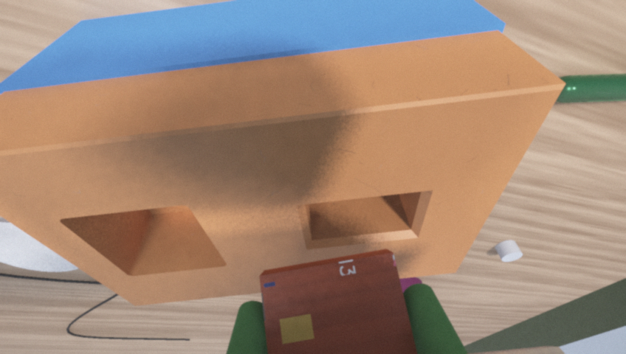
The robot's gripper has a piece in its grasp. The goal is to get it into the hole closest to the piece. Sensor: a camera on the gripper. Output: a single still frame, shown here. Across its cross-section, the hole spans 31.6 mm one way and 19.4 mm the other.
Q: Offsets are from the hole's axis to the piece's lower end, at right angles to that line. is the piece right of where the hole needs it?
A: no
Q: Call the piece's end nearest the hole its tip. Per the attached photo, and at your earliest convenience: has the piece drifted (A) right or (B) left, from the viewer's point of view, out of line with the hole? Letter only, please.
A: B
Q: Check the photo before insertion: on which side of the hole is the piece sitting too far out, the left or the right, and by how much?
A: The left, 11.1 mm
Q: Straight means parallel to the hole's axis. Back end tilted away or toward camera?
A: away
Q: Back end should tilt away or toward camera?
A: toward
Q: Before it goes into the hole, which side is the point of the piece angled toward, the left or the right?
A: It's angled toward the left.
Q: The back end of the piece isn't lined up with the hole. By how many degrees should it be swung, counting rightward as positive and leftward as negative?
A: -2°
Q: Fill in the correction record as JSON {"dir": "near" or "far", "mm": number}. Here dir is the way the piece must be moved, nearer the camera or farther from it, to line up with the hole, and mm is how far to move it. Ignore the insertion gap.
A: {"dir": "far", "mm": 9.0}
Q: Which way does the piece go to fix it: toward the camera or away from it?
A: Away from the camera, 9.0 mm.
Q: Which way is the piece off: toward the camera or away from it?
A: Toward the camera, 9.0 mm.
